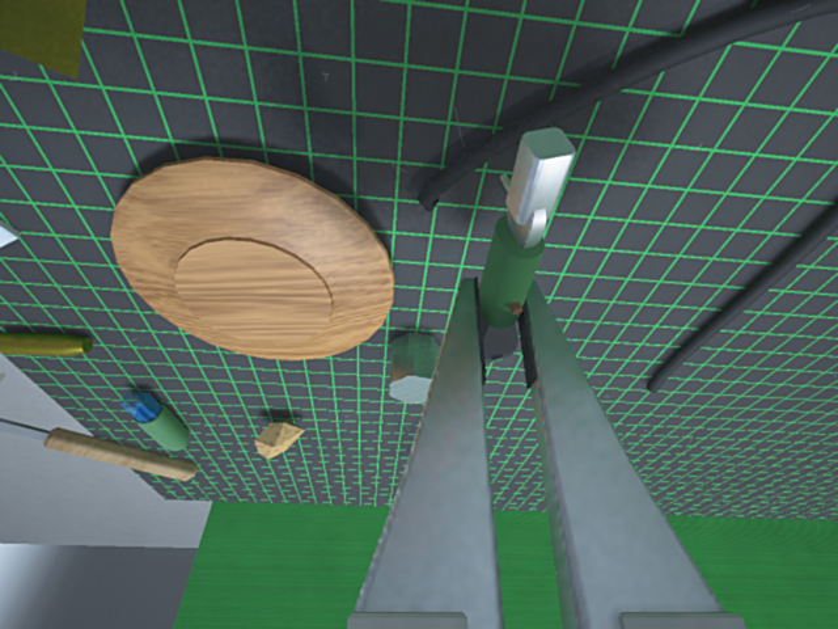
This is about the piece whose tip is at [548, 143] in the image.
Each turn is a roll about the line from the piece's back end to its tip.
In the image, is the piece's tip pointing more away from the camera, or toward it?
toward
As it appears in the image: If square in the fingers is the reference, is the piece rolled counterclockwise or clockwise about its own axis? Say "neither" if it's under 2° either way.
counterclockwise
